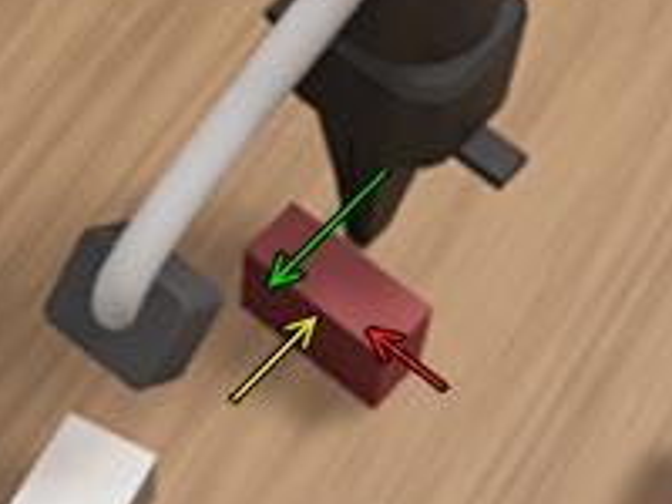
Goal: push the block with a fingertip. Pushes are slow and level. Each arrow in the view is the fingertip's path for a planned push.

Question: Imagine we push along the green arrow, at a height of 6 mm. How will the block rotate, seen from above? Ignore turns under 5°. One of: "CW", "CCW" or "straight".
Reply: CCW
